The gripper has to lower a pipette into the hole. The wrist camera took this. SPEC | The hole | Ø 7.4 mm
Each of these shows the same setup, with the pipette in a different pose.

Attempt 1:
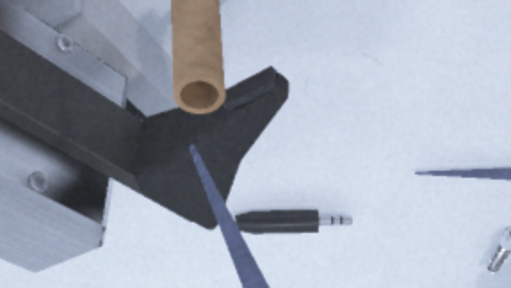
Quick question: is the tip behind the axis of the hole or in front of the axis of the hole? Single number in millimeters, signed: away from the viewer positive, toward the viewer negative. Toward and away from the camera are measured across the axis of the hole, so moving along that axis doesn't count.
3

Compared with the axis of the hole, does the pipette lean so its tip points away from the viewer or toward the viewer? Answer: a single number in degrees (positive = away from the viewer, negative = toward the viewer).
1

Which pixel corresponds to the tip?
(191, 146)

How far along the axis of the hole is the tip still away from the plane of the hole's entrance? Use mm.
10 mm

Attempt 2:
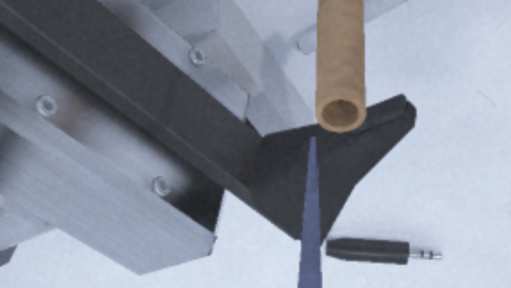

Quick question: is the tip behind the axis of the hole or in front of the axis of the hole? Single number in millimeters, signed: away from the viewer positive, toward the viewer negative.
0

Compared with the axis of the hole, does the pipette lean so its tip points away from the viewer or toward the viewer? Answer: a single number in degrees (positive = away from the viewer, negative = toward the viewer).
0

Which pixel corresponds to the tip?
(313, 138)

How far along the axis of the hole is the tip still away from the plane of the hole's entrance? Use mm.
6 mm

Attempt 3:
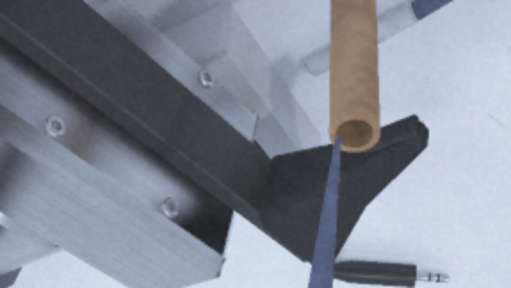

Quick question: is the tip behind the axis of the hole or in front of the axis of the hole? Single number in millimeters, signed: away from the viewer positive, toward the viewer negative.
0

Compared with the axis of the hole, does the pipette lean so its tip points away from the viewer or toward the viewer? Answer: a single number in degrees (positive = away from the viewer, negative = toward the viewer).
-2

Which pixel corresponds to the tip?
(338, 137)

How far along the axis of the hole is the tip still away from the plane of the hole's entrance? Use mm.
1 mm

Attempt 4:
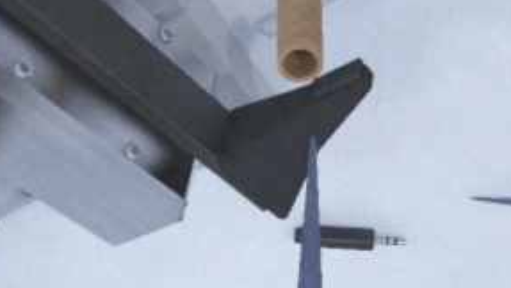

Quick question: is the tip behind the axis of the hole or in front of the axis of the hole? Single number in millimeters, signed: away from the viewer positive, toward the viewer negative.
-2

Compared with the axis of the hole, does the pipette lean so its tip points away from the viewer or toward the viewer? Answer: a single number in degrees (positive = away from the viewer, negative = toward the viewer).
-3

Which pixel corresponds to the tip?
(313, 138)

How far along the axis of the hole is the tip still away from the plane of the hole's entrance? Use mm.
24 mm

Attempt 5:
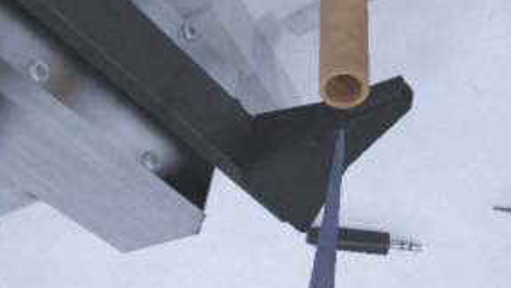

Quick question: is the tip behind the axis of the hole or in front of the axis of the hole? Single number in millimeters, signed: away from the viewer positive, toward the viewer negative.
2

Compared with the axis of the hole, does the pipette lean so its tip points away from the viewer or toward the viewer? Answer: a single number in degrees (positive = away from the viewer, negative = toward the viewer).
-2

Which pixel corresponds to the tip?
(342, 131)

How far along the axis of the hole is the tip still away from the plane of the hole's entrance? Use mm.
10 mm

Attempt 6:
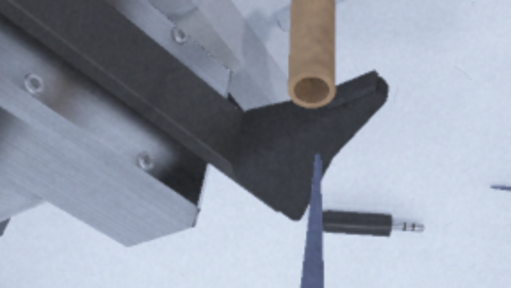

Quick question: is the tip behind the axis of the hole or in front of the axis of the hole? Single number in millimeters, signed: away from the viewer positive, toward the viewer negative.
0

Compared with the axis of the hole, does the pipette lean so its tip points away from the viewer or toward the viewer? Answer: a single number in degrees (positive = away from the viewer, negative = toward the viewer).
7

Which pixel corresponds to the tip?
(318, 156)

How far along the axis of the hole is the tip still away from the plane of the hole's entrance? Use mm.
17 mm

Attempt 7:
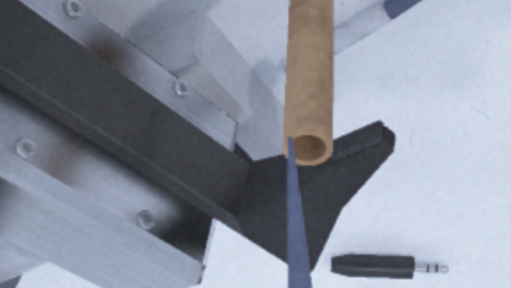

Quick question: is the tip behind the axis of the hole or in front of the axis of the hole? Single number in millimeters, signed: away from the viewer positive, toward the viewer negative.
-3

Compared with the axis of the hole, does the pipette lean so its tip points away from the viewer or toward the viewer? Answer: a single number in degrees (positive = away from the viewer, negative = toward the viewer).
0

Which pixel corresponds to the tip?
(289, 138)

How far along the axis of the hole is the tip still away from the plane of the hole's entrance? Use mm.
0 mm
